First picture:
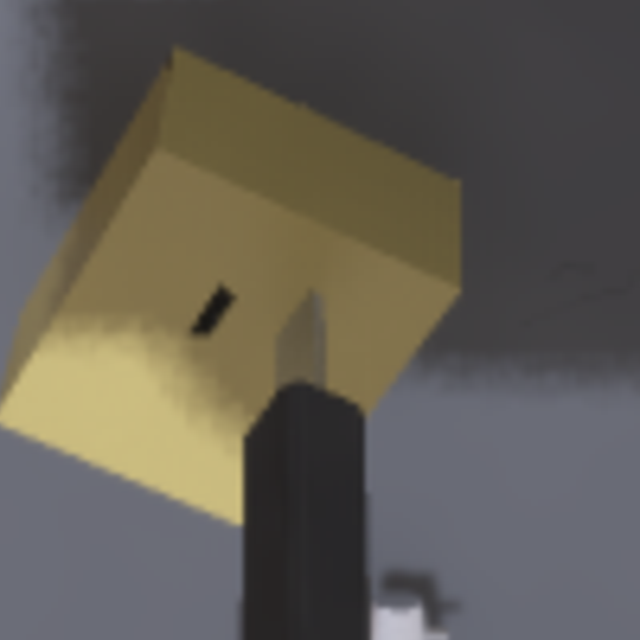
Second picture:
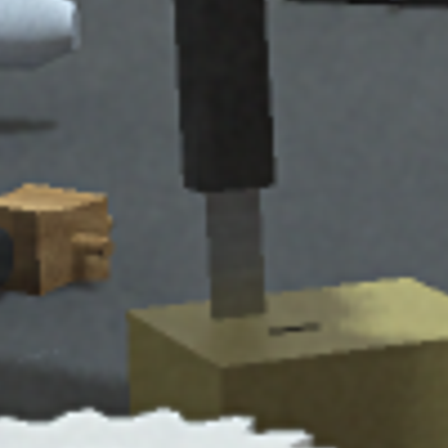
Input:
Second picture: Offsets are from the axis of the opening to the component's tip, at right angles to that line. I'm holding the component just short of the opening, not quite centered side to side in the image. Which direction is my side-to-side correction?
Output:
Rightward.
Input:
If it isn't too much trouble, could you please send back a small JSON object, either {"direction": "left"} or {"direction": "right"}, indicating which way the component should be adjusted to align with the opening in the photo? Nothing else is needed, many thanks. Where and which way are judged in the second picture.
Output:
{"direction": "right"}
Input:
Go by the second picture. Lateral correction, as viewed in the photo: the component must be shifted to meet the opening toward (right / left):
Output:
Right
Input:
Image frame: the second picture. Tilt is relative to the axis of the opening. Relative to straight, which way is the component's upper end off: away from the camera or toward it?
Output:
Its upper end is off away from the camera.
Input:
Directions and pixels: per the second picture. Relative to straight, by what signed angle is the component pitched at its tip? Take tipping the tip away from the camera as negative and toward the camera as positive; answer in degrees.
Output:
+3.3°
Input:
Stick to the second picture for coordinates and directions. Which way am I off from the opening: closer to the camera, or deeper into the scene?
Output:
Deeper into the scene.
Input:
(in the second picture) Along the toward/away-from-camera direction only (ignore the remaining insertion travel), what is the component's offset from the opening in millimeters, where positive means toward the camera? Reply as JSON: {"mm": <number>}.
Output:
{"mm": -3.7}
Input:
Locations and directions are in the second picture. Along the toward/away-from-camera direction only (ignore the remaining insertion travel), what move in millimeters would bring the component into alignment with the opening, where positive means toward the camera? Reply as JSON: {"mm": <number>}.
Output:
{"mm": 3.7}
